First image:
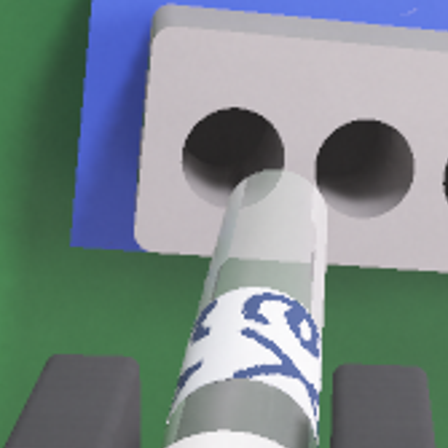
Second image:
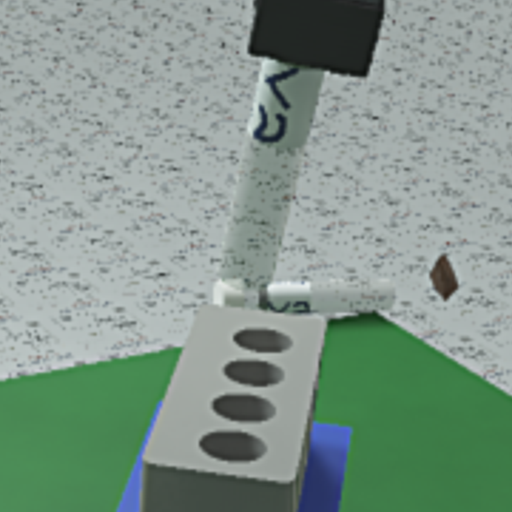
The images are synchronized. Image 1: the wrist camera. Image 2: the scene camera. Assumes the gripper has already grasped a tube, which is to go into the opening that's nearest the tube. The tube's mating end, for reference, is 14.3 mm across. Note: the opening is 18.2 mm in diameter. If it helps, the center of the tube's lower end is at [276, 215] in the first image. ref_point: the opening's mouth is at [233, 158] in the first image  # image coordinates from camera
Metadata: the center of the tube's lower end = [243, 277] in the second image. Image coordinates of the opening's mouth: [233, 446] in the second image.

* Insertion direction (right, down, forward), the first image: [-0.14, -0.13, 0.98]
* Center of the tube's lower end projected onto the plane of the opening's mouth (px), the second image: [227, 440]
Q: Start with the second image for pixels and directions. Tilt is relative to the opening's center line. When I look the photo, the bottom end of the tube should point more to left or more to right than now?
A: right
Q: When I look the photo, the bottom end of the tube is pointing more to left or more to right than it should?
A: left
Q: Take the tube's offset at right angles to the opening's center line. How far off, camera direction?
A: 3 mm too far from the camera.
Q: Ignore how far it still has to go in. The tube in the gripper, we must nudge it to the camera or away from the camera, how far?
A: To the camera, 3 mm.
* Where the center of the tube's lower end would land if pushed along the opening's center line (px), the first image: [250, 148]
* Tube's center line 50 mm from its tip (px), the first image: [247, 398]
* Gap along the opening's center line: 46 mm
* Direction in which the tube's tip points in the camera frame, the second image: [-0.17, 0.73, 0.67]
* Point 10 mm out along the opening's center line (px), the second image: [236, 412]
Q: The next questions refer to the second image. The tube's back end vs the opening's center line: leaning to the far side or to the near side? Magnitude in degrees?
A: Near side, 9°
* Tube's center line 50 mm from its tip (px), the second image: [287, 92]
